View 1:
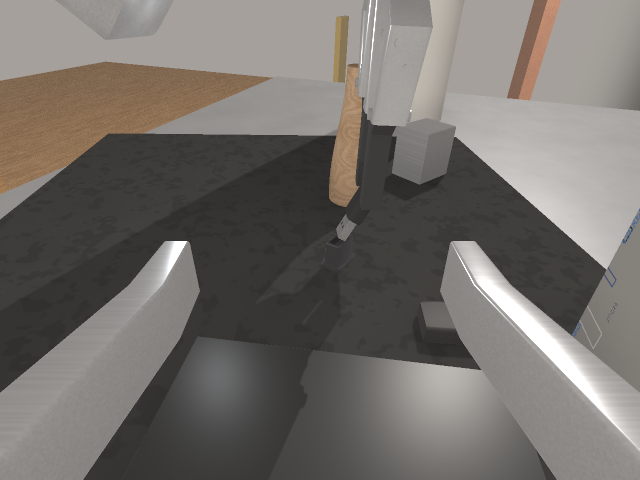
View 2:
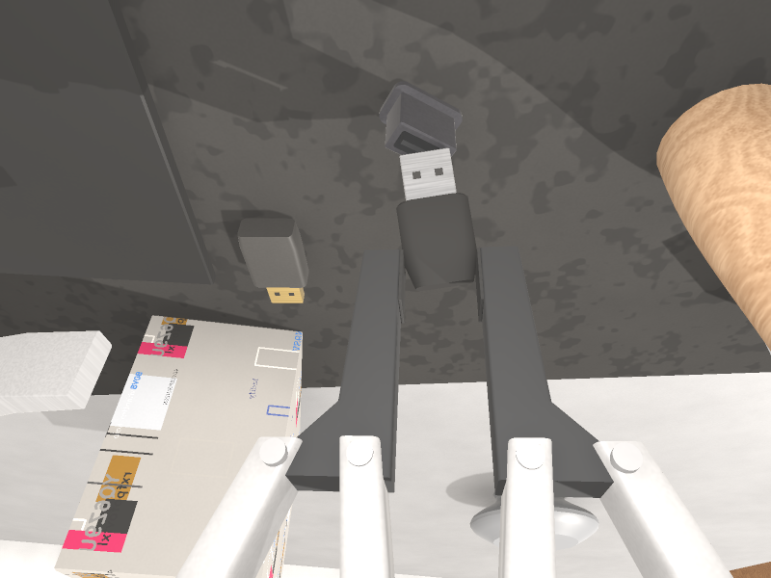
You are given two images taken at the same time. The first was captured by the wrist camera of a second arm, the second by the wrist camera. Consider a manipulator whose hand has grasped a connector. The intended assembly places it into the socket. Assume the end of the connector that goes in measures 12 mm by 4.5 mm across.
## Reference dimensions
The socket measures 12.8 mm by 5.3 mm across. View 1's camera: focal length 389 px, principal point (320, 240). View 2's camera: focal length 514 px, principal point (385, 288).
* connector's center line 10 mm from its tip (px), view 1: (350, 220)
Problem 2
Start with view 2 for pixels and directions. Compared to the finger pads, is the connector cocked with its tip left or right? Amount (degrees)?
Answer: 7.6 deg left
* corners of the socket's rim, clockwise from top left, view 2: (403, 130), (448, 152), (436, 167), (392, 146)
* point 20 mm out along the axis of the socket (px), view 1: (341, 205)
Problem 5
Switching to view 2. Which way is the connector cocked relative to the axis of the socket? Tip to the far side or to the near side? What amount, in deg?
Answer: 28.5 deg to the near side
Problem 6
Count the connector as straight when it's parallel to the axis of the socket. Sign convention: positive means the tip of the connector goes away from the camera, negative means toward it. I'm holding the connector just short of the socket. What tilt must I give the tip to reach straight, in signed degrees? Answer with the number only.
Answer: 28.5
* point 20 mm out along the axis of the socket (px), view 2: (420, 205)
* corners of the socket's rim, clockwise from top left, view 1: (329, 242), (341, 232), (349, 235), (337, 245)
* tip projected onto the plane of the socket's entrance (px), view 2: (424, 150)
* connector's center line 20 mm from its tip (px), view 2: (436, 234)
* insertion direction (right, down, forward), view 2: [0.04, -0.79, 0.61]
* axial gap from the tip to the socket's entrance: 2 mm
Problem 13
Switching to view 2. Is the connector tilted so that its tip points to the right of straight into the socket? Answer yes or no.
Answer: no
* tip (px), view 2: (424, 154)
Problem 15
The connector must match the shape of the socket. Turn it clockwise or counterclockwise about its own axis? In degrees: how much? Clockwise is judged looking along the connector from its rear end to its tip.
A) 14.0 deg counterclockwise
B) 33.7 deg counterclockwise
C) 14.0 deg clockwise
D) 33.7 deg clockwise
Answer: D
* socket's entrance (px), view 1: (339, 238)
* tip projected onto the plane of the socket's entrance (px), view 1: (340, 238)
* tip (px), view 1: (340, 235)
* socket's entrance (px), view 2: (420, 149)
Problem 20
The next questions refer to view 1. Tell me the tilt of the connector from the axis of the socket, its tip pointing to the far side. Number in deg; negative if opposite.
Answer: -10.8
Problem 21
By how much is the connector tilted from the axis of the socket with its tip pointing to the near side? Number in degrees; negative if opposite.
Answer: 10.8
